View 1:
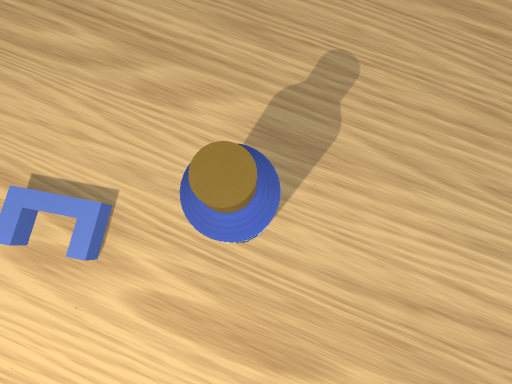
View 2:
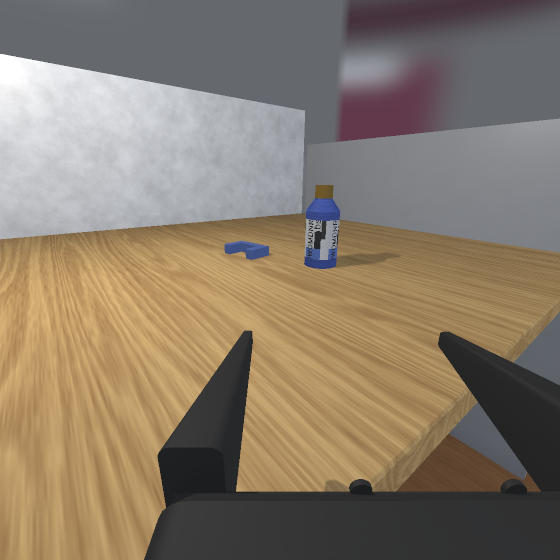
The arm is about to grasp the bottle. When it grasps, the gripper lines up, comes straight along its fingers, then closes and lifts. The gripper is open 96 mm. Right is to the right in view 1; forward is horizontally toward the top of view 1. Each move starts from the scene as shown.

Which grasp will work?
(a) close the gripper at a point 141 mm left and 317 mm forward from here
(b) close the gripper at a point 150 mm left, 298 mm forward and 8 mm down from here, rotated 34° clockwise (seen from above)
(a)

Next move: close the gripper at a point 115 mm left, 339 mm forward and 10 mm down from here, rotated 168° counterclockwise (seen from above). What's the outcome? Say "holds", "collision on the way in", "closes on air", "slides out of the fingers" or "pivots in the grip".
collision on the way in

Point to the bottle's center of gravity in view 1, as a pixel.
(234, 200)

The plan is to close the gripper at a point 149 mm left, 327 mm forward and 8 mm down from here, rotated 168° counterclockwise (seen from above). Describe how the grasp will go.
It's held firmly, and lifts cleanly.

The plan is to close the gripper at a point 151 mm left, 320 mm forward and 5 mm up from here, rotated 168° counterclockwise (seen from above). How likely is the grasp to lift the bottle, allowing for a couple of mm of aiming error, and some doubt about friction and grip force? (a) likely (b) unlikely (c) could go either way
a

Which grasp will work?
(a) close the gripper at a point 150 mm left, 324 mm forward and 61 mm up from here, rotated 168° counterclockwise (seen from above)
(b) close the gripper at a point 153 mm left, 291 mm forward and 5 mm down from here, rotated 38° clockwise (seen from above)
(a)

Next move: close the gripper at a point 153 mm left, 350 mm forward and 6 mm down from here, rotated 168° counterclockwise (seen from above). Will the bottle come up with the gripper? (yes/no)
no
